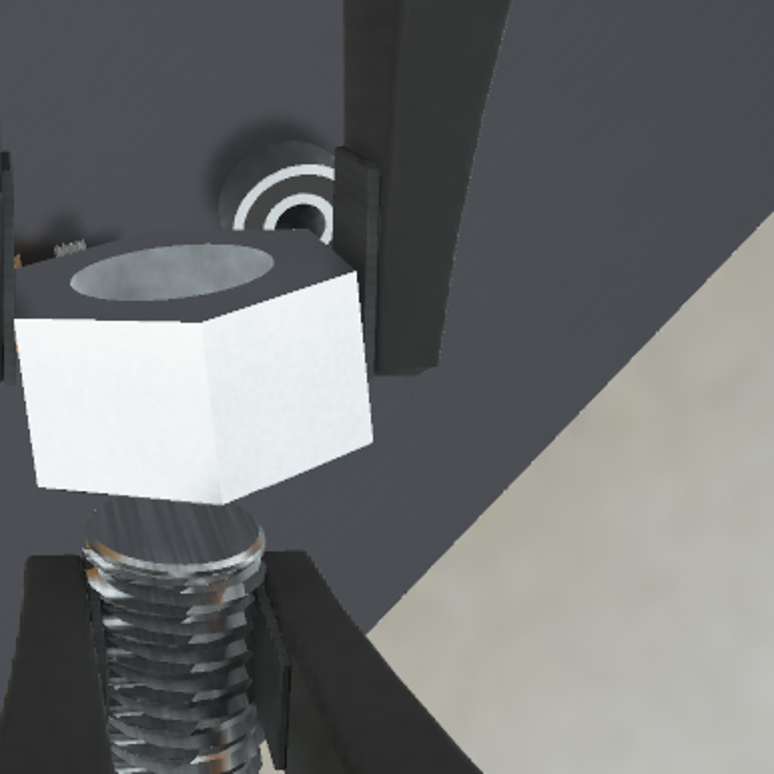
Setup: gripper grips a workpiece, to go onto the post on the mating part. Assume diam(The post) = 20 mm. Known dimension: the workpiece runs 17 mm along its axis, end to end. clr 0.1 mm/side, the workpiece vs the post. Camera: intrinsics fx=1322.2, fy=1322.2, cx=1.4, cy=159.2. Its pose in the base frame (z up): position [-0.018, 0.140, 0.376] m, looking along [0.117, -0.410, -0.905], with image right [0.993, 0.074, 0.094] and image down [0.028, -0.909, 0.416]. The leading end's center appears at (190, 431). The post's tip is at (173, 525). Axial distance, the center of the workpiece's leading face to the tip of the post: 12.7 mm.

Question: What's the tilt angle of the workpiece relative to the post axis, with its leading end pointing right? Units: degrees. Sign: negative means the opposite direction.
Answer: +7

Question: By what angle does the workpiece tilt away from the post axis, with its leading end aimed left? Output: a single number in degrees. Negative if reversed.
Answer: -7

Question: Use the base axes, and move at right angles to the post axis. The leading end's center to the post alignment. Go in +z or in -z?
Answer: -z

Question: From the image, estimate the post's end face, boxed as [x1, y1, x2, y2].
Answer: [89, 490, 258, 564]

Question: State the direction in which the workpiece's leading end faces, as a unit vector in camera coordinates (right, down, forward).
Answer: [0.14, 0.98, 0.16]

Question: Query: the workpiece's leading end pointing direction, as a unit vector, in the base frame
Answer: [0.18, -0.94, 0.28]

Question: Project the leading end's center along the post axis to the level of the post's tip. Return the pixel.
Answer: (189, 548)

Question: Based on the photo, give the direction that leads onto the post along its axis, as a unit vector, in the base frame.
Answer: [0.06, -0.96, 0.26]

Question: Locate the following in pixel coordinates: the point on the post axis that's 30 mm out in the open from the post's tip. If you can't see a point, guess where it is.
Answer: (176, 253)

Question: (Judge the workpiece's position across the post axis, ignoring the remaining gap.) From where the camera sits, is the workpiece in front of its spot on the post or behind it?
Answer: in front

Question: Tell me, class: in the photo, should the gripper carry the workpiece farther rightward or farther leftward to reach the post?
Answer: It should carry it farther leftward.

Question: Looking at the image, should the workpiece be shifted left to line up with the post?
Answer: Yes

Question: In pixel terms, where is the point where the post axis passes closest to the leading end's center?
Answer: (174, 412)

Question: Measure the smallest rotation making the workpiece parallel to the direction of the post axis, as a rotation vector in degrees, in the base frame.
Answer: [1, -2, -7]

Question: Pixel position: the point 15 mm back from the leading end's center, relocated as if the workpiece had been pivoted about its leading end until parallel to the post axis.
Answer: (192, 288)

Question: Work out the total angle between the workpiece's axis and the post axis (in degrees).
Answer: 7°
